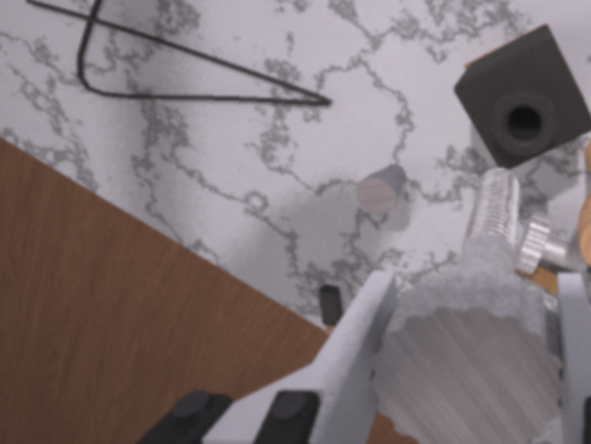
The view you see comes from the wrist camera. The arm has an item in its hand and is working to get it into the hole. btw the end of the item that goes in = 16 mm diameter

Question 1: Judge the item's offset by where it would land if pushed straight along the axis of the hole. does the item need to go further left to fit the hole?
no
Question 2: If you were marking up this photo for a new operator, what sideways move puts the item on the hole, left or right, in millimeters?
Right, 8 mm
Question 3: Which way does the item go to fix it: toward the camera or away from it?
Toward the camera, 13 mm.
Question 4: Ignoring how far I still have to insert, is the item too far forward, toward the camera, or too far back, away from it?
It's too far back.
